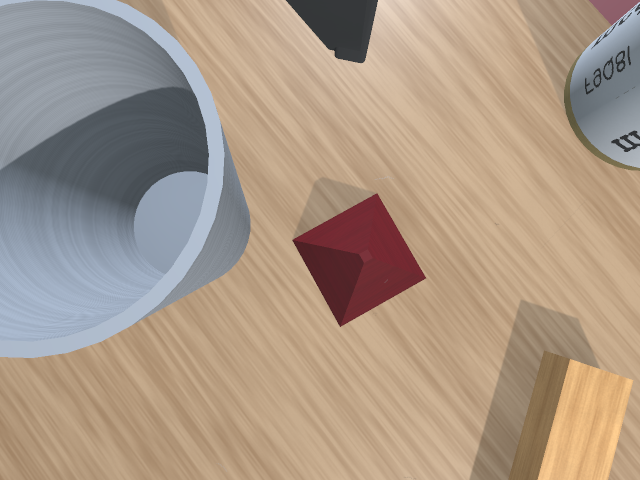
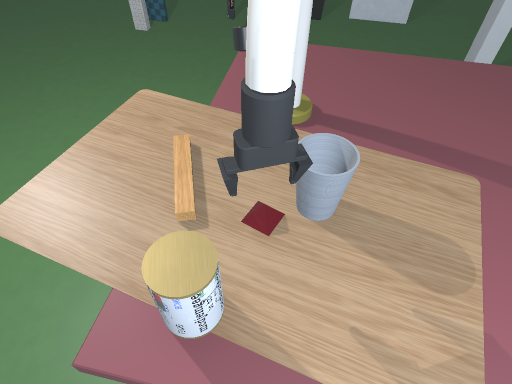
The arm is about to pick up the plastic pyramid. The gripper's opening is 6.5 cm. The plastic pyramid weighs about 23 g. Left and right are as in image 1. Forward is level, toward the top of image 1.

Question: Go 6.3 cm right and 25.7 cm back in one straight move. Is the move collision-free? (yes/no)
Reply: yes
